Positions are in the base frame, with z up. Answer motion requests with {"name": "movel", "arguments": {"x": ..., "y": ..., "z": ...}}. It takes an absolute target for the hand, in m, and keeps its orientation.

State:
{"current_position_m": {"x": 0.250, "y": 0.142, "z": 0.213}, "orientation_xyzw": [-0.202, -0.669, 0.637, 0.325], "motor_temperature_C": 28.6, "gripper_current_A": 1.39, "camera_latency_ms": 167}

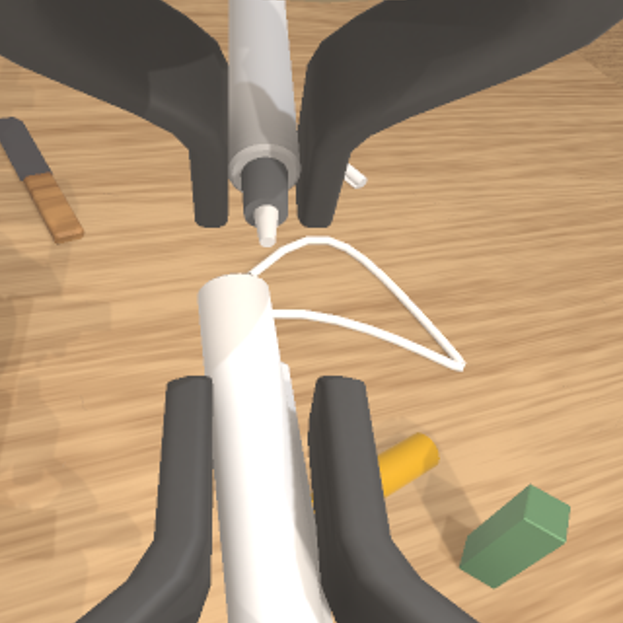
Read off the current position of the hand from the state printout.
{"x": 0.250, "y": 0.142, "z": 0.213}

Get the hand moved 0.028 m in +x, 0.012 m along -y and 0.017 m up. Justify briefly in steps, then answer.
Now at {"x": 0.250, "y": 0.142, "z": 0.213}
Move by {"x": 0.028, "y": -0.012, "z": 0.017}
x: 0.250 + 0.028 = 0.278
y: 0.142 - 0.012 = 0.130
z: 0.213 + 0.017 = 0.230
=> {"name": "movel", "arguments": {"x": 0.278, "y": 0.130, "z": 0.230}}
